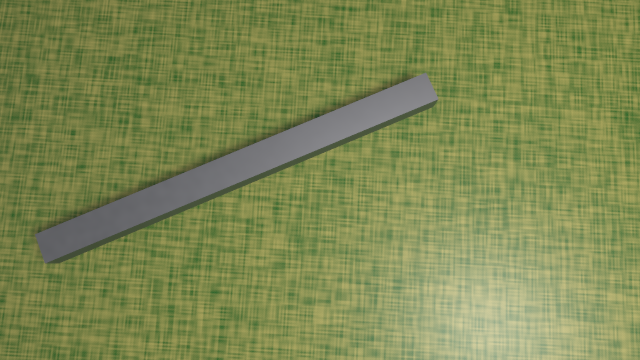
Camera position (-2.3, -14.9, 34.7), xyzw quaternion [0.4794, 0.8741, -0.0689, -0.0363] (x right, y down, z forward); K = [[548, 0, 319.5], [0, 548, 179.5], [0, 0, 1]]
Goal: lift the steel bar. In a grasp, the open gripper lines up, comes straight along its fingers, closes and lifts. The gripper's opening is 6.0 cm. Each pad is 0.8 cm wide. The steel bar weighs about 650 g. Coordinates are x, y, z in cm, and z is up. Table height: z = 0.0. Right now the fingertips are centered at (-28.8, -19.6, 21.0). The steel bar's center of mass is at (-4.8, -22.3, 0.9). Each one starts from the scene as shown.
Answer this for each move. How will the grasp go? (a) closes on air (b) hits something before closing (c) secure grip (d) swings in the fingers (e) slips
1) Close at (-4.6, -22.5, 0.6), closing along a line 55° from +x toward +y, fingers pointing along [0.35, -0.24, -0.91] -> c
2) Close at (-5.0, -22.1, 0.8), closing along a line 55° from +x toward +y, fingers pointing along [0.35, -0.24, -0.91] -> c
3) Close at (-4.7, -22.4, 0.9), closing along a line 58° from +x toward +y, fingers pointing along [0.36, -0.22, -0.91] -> c
